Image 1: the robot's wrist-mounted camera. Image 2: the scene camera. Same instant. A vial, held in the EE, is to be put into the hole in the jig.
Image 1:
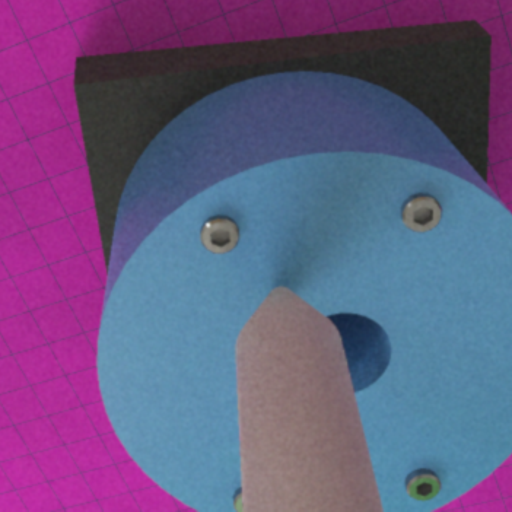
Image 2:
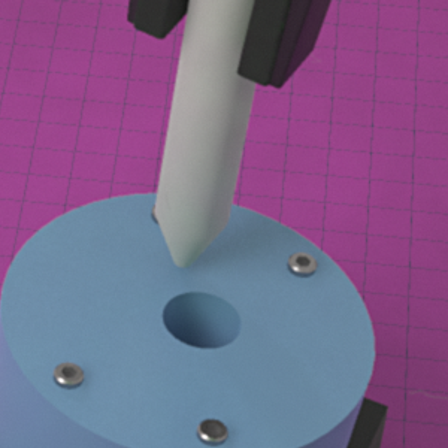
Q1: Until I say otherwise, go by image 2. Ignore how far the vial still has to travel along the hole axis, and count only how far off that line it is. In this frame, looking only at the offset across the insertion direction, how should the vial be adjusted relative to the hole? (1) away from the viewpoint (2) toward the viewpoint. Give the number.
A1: 2

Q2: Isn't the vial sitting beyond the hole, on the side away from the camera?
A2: Yes

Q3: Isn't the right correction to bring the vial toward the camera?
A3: Yes

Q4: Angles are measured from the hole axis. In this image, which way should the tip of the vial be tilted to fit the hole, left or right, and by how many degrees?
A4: Left, 2 degrees

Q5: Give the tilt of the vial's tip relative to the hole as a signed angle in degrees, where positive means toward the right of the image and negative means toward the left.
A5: +2°

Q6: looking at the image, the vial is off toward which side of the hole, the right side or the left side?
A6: the left side

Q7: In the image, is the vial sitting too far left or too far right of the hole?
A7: Left

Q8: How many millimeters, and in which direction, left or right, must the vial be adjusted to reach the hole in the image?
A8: 6.9 mm, right
